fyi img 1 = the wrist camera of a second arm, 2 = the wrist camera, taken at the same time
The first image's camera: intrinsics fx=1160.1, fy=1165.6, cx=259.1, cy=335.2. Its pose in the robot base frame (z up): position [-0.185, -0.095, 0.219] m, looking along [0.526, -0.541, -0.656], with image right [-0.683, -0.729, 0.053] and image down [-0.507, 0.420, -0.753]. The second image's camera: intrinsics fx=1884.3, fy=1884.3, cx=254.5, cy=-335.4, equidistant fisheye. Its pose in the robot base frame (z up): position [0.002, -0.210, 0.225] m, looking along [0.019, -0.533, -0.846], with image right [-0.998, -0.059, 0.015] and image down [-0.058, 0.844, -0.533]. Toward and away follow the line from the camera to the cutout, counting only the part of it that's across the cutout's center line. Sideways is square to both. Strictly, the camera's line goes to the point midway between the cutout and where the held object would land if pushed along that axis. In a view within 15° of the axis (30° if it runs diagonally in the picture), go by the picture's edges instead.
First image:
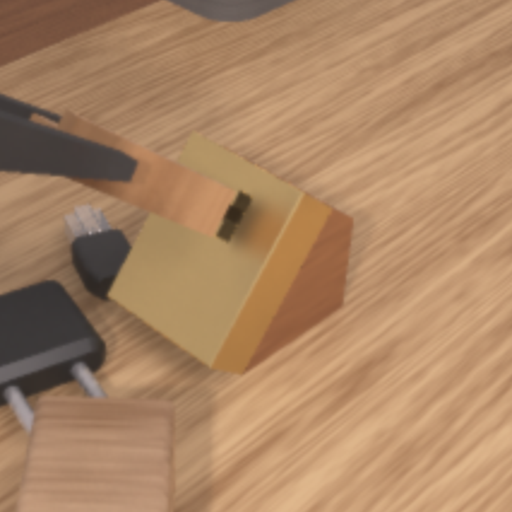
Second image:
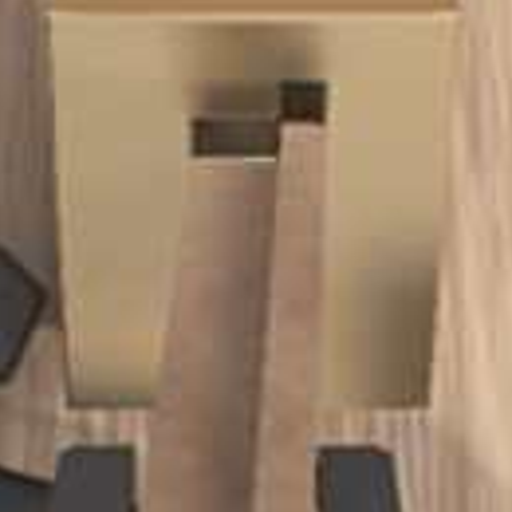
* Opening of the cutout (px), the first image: (221, 209)
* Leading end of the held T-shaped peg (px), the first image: (207, 204)
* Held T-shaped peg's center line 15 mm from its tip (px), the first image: (172, 188)
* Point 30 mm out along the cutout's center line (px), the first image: (157, 182)
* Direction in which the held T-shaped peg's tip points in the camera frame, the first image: [0.54, 0.16, 0.83]
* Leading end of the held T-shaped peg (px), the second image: (258, 179)
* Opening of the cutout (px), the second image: (257, 139)
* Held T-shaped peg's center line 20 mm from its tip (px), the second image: (247, 301)
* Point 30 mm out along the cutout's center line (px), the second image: (262, 319)
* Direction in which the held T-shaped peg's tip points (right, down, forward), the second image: [0.05, -0.31, 0.95]
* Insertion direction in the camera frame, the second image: [-0.01, -0.31, 0.95]
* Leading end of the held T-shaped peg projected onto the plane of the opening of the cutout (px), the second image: (257, 140)
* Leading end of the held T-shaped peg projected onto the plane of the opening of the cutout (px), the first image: (221, 210)
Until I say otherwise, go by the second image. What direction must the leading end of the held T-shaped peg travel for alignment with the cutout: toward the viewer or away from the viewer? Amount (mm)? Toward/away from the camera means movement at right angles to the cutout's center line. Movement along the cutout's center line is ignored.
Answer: 0 mm
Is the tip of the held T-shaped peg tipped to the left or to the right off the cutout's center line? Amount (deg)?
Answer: 4° right
